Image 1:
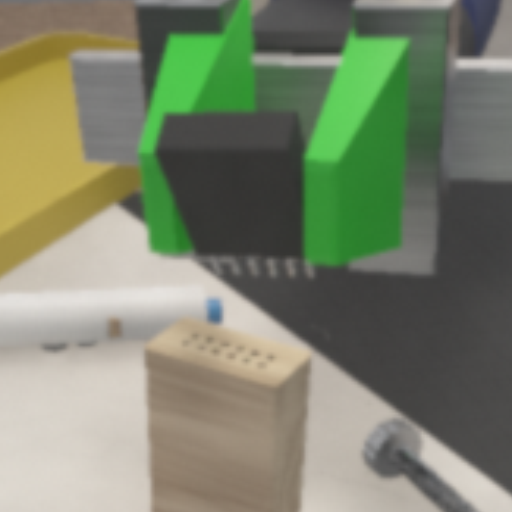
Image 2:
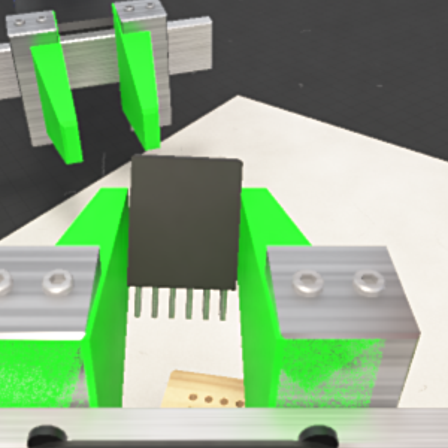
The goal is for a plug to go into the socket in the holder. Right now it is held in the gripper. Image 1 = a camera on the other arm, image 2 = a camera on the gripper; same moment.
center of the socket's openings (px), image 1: [228, 349]
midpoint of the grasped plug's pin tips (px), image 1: [267, 264]
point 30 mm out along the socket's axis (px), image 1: [229, 204]
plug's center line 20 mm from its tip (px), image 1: [242, 188]
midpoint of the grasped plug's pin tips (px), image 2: [180, 315]
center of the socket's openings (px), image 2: [230, 409]
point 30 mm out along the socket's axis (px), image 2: [224, 311]
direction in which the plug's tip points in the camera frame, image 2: [-0.04, 1.00, 0.08]
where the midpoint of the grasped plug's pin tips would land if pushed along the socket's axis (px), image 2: [188, 385]
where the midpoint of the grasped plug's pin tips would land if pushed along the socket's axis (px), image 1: [263, 372]

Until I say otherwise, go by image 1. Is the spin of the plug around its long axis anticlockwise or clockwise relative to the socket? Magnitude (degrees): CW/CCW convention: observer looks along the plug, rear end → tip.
14° anticlockwise

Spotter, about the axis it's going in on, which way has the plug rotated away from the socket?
Counterclockwise

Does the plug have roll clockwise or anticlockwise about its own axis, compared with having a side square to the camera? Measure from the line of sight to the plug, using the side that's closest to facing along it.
clockwise

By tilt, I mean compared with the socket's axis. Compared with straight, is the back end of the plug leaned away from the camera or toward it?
Toward the camera

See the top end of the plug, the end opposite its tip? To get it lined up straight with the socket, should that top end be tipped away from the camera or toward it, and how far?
Away from the camera, 27 degrees.

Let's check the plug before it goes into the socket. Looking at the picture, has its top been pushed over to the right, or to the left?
Left

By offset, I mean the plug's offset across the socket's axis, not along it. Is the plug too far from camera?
No

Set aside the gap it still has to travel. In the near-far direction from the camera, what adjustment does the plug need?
Move it farther from the camera.

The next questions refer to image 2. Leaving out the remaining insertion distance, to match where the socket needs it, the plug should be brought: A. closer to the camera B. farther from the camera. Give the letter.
A

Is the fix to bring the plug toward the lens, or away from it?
Toward the lens, 7.2 mm.
